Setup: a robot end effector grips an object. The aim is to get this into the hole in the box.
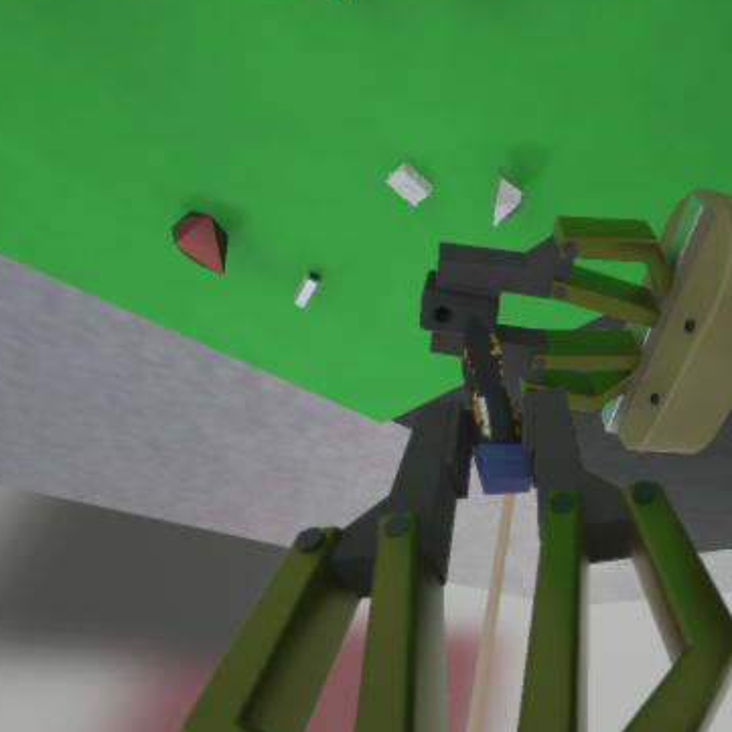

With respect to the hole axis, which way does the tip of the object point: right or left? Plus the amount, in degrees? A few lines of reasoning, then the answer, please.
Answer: Tip at (472, 320)
50 mm back along its center line: (496, 428)
If it were straight, that would be at (459, 431)
The difference has a component of 35.6 px right
At about 4.19 px/mm, that's 35.6 / 4.19 = 8.5 mm
Its back end leans asin(8.5 / 50) = 10° that way, so its tip points left
Answer: Left, 10°
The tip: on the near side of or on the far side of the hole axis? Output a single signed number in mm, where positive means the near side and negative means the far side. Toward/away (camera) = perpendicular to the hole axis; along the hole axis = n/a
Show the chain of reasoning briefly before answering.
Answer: Tip at (472, 320), hole at (442, 315)
Gap along the axis ≈ 5.5 mm
Pushed straight in, it lands at (473, 311)
Its miss has a component of 9.7 px to the near side
Scale that way ≈ 2.63 px/mm
Offset = 9.7 / 2.63 = 3.7 mm
Answer: +3.7
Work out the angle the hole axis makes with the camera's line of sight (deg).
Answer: 32°
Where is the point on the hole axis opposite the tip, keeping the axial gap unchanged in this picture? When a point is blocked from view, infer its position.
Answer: (440, 324)
